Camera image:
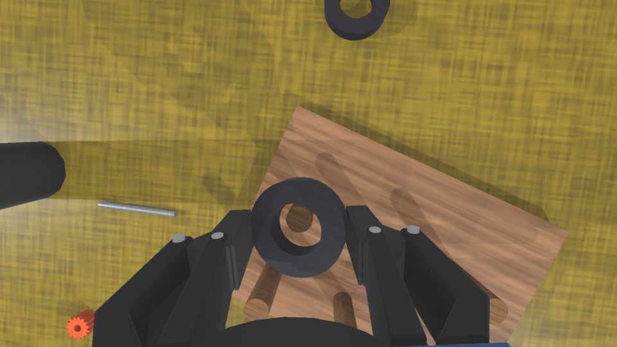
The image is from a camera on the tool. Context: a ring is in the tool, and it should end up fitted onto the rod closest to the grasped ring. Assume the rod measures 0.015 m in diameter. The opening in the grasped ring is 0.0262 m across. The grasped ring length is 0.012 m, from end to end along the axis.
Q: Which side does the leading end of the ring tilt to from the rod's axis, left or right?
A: right
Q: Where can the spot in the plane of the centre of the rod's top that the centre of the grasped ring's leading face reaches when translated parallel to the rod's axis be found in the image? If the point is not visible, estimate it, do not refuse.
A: (303, 218)
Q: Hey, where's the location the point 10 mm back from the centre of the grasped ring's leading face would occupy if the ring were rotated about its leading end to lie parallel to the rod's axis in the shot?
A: (301, 227)
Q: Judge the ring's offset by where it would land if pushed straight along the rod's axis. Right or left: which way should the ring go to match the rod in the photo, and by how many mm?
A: Left, 3 mm
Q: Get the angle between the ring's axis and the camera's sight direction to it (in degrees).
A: 24°
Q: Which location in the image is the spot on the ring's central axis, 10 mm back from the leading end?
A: (296, 228)
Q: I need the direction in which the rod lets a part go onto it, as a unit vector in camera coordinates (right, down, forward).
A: [0.05, -0.07, 1.00]
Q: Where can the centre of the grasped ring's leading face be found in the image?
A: (302, 222)
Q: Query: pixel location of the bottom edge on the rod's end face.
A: (299, 232)
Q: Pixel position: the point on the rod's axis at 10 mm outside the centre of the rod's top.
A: (297, 224)
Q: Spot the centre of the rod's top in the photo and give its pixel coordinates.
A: (299, 219)
